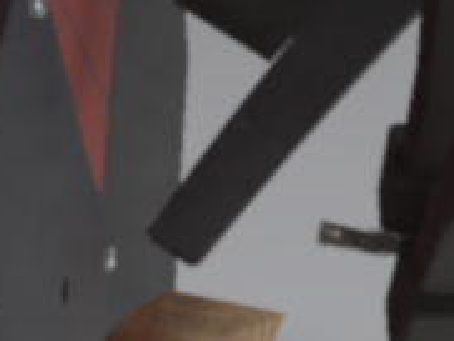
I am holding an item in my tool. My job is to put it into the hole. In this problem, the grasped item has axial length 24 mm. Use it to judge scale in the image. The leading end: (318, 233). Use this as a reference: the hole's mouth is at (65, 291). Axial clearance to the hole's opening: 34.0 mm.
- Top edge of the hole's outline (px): (65, 276)
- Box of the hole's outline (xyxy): [62, 276, 68, 306]
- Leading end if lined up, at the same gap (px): (308, 295)
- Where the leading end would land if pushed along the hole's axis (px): (55, 228)
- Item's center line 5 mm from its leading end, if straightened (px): (356, 236)

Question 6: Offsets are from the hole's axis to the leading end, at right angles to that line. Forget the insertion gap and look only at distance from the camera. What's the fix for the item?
Move it away from the camera.

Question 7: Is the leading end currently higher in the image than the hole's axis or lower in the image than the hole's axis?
Higher

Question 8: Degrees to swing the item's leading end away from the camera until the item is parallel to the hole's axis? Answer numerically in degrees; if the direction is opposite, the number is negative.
-10

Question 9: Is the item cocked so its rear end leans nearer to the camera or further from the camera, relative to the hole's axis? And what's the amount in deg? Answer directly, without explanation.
10° nearer
